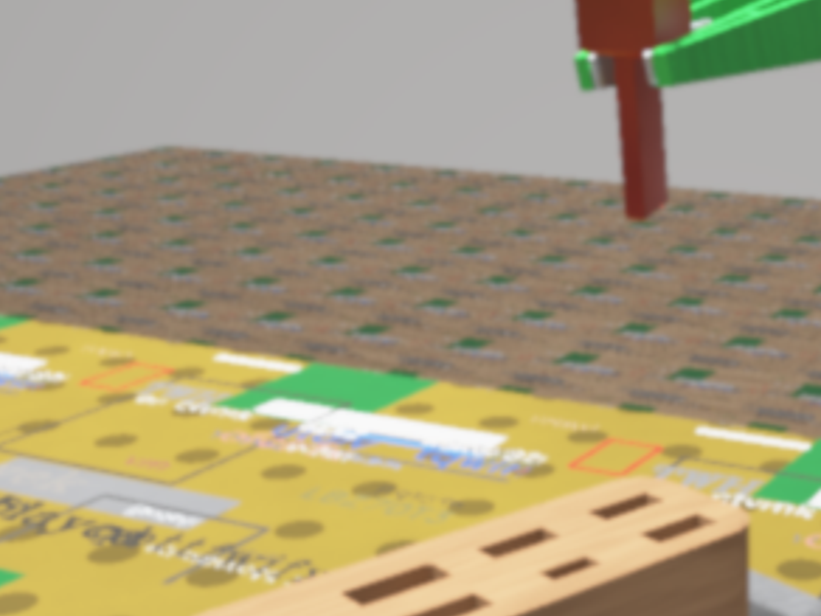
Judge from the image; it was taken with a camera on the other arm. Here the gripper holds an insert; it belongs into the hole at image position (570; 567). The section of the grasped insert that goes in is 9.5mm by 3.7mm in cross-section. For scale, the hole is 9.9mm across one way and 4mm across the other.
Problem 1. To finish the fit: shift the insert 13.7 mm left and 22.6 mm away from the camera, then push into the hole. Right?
Not yet. That move goes the wrong way. Swing the insert's tail end 3° right and 9° away from the camera, pivoting on its tip. Twist it 23° clockwise, as seen from its tail end. Shift the insert 13.7 mm left and 22.6 mm towards the camera. Then guide it straight in.
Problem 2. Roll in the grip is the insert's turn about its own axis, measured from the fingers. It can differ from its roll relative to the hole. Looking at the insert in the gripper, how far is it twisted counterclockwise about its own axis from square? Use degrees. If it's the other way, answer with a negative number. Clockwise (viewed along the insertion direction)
21
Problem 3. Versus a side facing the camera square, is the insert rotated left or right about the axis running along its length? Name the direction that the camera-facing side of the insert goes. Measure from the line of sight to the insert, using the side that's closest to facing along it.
Left
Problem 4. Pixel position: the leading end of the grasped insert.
(647,211)
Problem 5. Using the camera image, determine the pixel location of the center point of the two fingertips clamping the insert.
(621,71)
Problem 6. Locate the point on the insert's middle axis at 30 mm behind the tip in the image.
(635,28)
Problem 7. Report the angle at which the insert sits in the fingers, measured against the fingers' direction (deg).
89°
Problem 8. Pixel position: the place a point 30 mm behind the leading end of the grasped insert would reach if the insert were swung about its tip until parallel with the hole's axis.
(644,23)
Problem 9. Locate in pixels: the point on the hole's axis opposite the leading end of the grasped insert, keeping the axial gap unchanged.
(560,241)
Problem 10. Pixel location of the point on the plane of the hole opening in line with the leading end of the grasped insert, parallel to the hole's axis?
(651,512)
